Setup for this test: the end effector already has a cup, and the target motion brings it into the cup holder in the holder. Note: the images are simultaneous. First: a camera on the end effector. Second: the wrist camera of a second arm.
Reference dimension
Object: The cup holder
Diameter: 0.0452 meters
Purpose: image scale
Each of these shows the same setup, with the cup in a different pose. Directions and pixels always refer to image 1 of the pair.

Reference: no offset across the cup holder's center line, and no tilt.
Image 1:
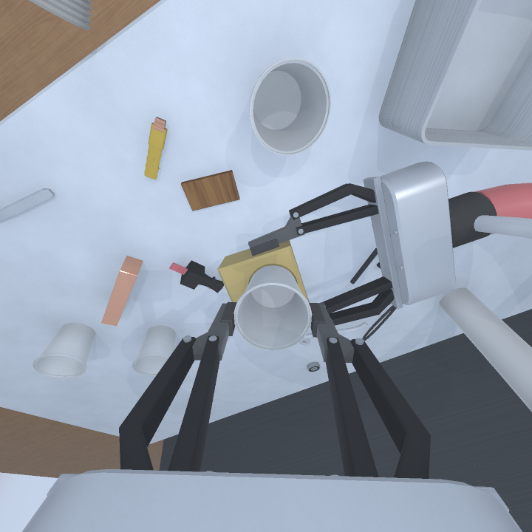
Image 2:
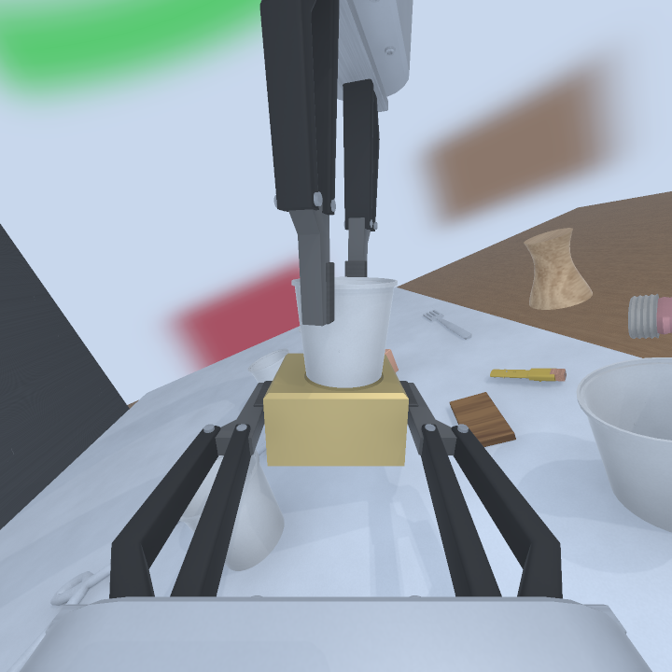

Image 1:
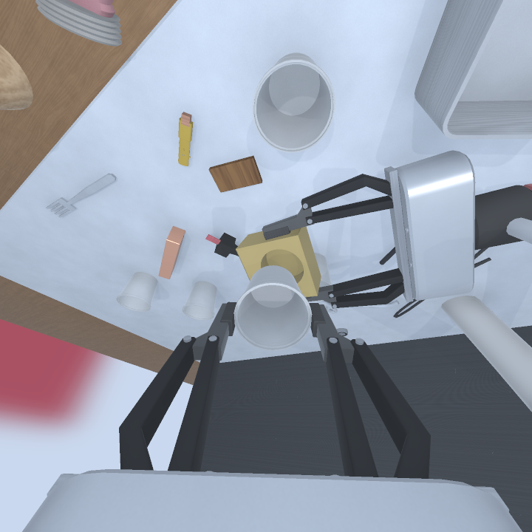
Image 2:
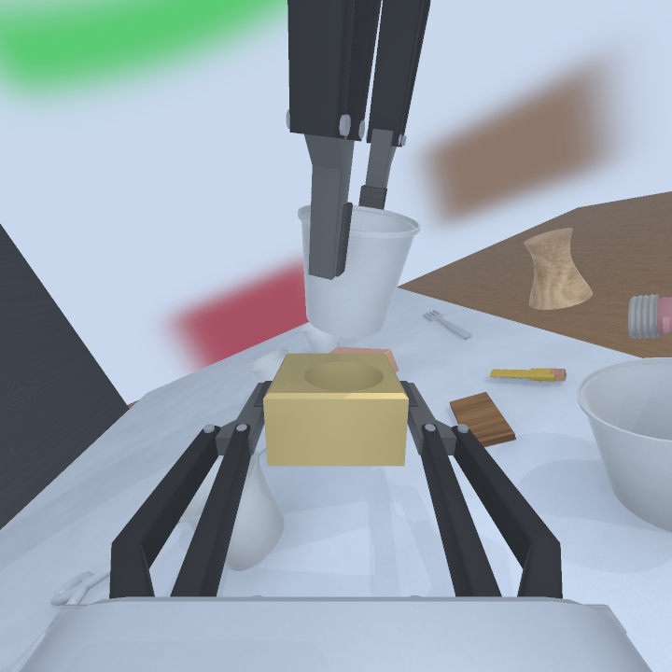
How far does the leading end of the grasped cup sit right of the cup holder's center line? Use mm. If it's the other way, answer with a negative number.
-0.4
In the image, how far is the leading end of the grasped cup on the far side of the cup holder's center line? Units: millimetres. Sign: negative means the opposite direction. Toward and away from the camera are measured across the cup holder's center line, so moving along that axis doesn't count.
-0.8
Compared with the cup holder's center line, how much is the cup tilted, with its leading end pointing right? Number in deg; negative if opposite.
-10
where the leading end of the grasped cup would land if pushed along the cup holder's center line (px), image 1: [281, 268]
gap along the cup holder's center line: 33.8 mm
